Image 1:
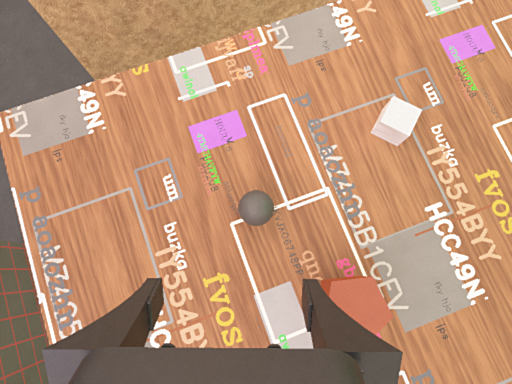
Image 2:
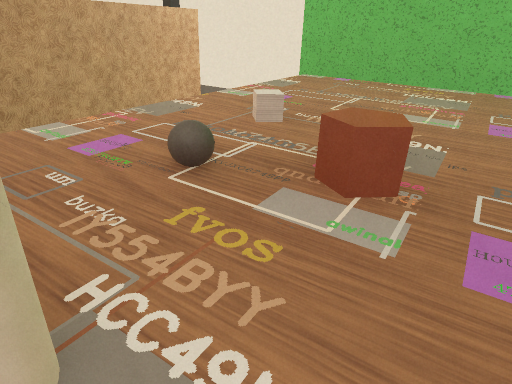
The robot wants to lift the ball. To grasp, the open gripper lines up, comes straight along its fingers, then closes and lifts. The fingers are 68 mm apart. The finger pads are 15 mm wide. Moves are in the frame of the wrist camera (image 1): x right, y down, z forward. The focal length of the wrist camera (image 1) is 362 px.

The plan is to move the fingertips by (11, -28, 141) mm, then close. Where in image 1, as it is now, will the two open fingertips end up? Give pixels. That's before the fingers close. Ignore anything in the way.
(216, 215) and (293, 215)

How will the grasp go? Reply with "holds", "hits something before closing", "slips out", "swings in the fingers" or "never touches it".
slips out
